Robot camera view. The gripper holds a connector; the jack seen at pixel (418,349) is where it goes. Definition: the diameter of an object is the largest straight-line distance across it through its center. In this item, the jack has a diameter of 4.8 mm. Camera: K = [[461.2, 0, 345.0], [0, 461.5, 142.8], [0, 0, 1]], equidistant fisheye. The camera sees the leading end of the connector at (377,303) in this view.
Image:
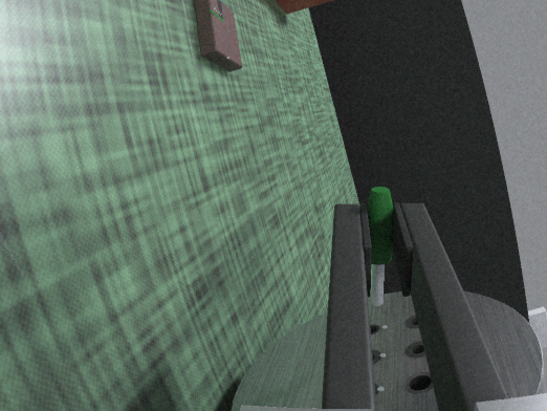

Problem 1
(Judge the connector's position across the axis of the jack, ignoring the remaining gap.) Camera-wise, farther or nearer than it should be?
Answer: Farther
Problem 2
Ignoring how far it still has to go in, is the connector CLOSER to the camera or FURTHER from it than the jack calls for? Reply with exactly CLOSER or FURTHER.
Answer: FURTHER
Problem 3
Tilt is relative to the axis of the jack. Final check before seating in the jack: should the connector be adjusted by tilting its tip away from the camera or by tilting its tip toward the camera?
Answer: It should be adjusted by tilting its tip 3° toward the camera.
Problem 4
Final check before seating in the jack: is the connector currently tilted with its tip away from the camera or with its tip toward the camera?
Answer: It is tilted with its tip 3° away from the camera.
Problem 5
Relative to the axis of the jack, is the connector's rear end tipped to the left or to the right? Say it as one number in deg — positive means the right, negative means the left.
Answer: 15
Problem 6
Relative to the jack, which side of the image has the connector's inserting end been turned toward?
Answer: Left
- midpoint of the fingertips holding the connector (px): (379,224)
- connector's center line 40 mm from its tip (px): (380,197)
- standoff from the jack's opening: 13.5 mm
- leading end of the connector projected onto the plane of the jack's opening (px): (385,334)
